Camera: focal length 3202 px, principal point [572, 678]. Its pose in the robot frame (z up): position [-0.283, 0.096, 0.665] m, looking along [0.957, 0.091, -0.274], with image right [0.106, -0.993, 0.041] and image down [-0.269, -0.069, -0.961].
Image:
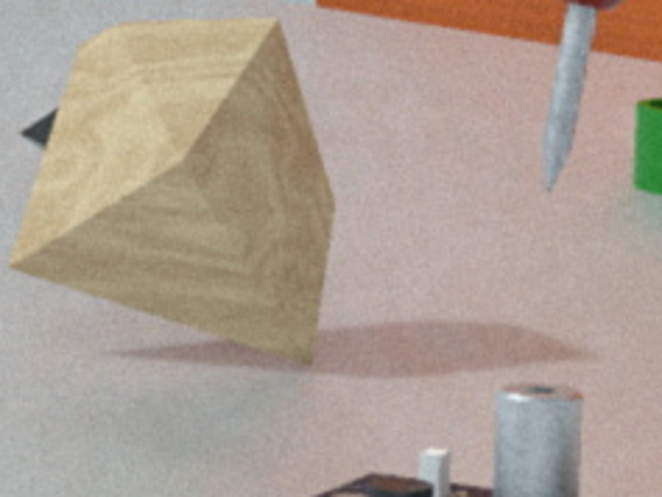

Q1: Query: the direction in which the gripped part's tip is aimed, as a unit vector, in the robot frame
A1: [-0.08, 0.14, -0.99]
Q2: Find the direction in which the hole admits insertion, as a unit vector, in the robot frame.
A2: [0.00, 0.00, -1.00]
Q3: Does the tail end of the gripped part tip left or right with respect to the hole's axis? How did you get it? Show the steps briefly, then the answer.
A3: Tip at [548, 191]
10 mm back along its center line: [566, 95]
If it were straight, that would be at [552, 94]
The difference has a component of 14.4 px right
At about 9.72 px/mm, that's 14.4 / 9.72 = 1.5 mm
Its tail end leans asin(1.5 / 10) = 9° that way, so its tip points left
Final answer: Right
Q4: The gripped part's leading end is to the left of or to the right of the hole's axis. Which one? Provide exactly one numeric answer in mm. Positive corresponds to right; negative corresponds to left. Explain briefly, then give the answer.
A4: Tip at [548, 191], hole at [540, 390]
Gap along the axis ≈ 20.8 mm
Pushed straight in, it lands at [540, 389]
Its miss has a component of 0.6 px right
Scale that way ≈ 9.49 px/mm
Offset = 0.6 / 9.49 = 0.1 mm
Final answer: 0.1
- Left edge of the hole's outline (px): [523, 389]
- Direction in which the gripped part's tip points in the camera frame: [-0.19, 0.96, 0.20]
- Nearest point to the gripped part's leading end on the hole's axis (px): [547, 191]
